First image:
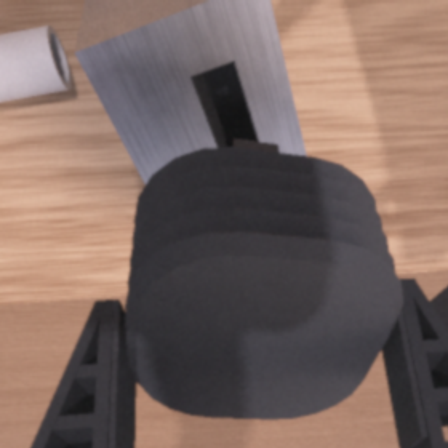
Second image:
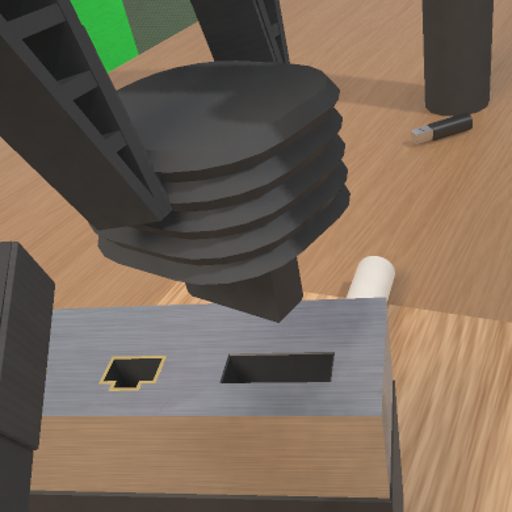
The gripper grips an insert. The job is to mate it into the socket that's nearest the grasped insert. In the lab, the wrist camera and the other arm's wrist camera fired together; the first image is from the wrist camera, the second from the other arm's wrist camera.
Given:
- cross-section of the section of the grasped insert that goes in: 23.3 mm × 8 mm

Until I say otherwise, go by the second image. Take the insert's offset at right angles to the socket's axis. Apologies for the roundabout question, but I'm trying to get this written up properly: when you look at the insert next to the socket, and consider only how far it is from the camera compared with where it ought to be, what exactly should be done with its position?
Move it closer to the camera
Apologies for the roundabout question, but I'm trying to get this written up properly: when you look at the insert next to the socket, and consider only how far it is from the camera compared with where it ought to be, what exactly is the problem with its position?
It's too far from the camera
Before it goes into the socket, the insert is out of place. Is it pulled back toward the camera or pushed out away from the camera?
Pushed out
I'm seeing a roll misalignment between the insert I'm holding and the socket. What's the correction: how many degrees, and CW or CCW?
26° CCW
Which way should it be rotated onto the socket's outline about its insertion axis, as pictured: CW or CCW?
CCW
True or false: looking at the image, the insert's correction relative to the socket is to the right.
True
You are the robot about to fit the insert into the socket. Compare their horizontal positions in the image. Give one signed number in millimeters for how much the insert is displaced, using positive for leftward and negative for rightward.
+3 mm
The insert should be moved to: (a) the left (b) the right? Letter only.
b
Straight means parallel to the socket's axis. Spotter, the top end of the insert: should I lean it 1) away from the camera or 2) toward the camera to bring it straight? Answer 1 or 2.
2
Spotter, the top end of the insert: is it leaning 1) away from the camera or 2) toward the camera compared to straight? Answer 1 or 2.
1
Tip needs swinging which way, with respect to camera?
Away from the camera.
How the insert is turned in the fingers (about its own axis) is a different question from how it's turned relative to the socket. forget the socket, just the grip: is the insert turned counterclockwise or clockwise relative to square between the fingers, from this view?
clockwise
